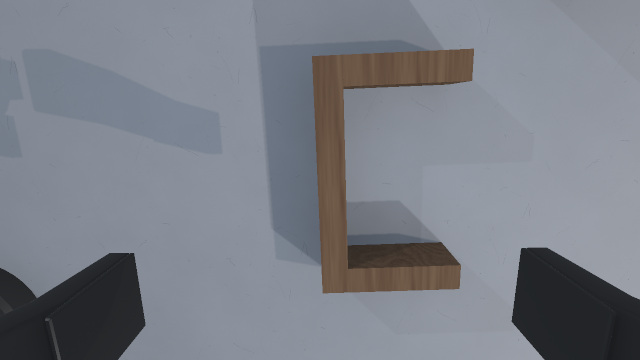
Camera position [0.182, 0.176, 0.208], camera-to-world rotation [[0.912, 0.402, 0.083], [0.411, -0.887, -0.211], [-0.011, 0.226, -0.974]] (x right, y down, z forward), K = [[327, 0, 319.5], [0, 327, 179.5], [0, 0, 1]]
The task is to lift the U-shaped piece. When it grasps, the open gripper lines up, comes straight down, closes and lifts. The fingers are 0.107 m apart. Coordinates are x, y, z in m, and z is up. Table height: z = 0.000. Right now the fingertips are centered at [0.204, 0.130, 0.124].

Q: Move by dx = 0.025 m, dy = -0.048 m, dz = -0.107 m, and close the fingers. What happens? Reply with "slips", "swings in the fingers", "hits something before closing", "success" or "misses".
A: hits something before closing
